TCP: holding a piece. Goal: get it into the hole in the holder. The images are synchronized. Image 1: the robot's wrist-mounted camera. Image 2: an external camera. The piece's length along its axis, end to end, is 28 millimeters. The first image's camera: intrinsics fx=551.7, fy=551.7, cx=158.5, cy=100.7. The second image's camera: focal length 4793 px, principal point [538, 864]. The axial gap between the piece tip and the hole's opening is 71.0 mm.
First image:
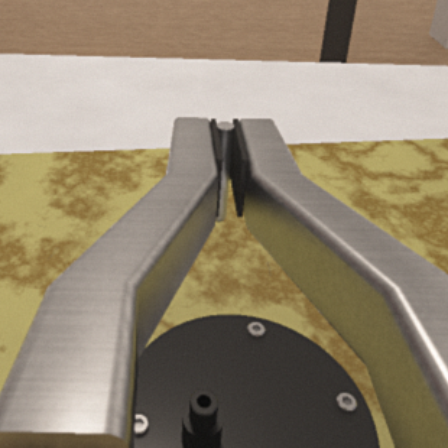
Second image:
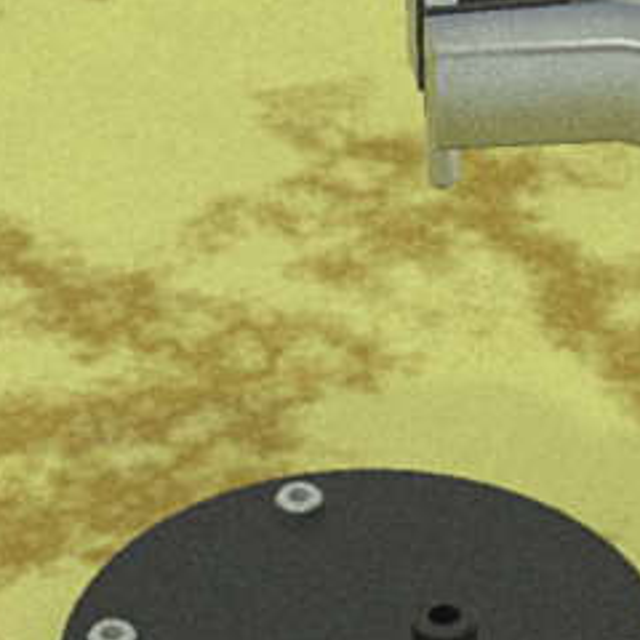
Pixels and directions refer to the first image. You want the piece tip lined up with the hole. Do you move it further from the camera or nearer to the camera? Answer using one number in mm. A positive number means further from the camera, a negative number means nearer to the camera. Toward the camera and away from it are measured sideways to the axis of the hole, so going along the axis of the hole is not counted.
0.0

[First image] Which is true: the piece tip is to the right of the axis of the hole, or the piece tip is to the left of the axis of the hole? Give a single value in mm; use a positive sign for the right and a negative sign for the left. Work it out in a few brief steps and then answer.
Bottom at [218, 220], hole at [204, 401]
Gap along the axis ≈ 71.0 mm
Pushed straight in, it lands at [204, 401]
Its miss has a component of 0.1 px to the right
Scale that way ≈ 3.22 px/mm
Offset = 0.1 / 3.22 = 0.0 mm
Answer: 0.0
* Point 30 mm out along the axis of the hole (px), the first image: [209, 333]
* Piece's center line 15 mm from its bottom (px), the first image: [221, 171]
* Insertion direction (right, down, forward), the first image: [-0.01, 0.90, 0.45]
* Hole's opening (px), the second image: [444, 615]
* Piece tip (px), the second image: [441, 186]
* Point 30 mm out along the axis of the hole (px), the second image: [443, 441]
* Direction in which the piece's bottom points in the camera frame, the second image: [-0.01, 0.74, 0.68]
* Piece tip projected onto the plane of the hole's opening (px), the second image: [444, 614]
